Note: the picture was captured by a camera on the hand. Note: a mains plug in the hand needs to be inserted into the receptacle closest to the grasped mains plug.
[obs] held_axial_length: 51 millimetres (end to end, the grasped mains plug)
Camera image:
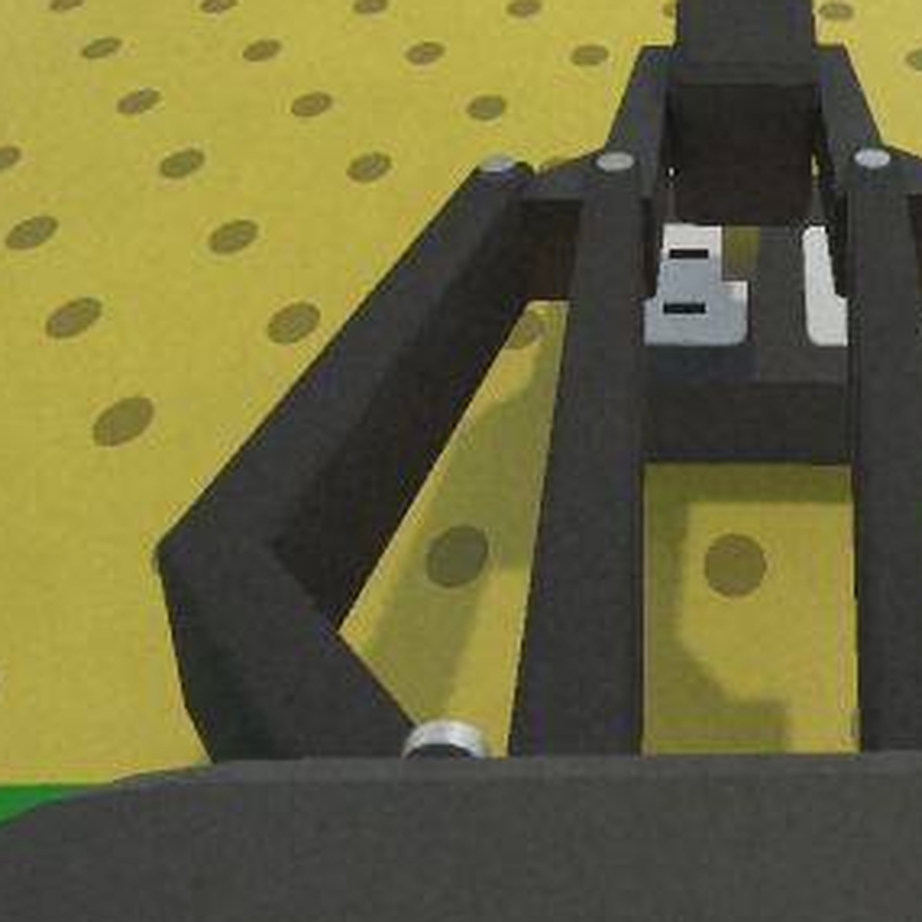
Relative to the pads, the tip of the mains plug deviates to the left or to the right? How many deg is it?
2.0 degrees left

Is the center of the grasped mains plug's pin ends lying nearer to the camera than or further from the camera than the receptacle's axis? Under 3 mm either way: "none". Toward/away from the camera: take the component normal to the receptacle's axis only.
none

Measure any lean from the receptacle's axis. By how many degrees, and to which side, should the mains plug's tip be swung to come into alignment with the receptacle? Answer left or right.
2.0 degrees, right

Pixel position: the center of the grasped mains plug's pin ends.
(738, 251)

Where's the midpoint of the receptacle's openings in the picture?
(686, 280)

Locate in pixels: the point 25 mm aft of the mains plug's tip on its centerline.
(741, 144)

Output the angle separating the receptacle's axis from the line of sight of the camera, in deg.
42.4

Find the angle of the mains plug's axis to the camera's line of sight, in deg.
44.1

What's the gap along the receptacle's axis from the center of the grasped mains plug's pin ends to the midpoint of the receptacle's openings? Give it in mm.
7 mm

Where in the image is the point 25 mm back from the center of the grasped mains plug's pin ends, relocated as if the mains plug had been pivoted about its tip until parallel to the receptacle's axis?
(736, 144)

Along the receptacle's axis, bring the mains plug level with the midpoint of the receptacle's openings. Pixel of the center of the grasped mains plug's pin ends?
(738, 280)
